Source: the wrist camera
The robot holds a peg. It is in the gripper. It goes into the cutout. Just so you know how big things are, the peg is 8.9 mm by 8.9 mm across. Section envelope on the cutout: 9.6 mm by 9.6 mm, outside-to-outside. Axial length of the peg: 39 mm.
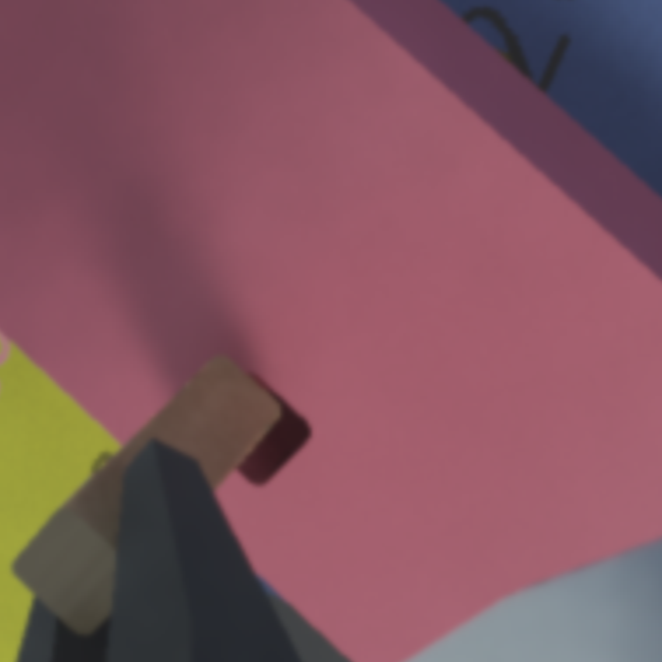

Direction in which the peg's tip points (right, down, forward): [0.43, -0.43, 0.79]
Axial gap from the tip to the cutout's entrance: 0.3 mm
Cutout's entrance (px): [253, 429]
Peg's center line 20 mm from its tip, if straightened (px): [149, 479]
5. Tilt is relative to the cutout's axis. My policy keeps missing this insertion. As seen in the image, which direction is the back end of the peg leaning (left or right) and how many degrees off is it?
Right, 2 degrees
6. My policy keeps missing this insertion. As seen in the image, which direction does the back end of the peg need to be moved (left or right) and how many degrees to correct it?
Left, 2 degrees
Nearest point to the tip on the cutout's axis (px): [252, 430]
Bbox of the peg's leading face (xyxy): [168, 350, 285, 466]
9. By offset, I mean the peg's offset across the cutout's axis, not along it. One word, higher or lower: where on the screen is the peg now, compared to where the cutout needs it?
higher
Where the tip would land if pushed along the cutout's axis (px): [227, 408]
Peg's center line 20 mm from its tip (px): [155, 485]
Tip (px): [225, 409]
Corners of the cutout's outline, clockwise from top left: [247, 365], [318, 431], [259, 492], [191, 428]
